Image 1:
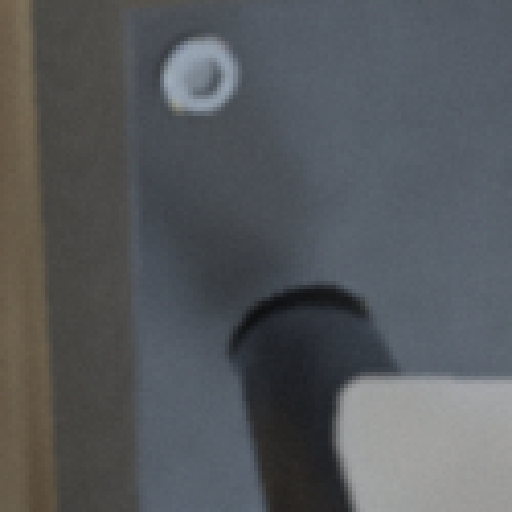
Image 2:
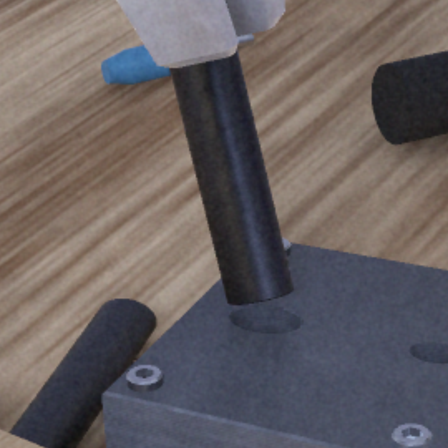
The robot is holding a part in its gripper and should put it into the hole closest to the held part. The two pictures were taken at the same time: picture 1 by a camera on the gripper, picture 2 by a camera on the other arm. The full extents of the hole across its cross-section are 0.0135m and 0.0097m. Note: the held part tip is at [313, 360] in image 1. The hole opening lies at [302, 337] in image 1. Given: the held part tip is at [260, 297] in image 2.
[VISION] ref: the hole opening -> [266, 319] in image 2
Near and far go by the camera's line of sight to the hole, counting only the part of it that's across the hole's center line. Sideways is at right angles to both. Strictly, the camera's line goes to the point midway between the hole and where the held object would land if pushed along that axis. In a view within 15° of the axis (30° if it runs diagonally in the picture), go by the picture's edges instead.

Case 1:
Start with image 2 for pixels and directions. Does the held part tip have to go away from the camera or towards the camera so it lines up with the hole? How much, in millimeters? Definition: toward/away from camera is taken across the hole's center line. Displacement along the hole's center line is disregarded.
towards, 0.4 mm

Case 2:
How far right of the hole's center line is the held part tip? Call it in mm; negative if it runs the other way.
-0.9

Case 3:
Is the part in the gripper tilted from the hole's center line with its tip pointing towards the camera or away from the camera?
towards

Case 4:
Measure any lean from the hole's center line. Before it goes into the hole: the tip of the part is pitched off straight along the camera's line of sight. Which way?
Toward the lens

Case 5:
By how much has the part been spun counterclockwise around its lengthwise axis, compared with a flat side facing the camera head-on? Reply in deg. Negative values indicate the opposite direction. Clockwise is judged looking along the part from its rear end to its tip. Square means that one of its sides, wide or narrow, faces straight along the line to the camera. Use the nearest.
-32

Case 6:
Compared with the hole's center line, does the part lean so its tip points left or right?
right

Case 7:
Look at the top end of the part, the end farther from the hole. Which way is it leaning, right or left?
Left
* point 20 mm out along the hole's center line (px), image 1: [408, 442]
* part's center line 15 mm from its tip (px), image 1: [332, 414]
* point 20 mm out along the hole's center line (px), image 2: [264, 217]
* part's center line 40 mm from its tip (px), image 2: [206, 74]
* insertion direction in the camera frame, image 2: [0.07, 0.82, 0.57]
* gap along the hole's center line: 4.3 mm
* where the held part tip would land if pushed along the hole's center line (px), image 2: [261, 318]
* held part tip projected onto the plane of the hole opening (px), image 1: [292, 339]
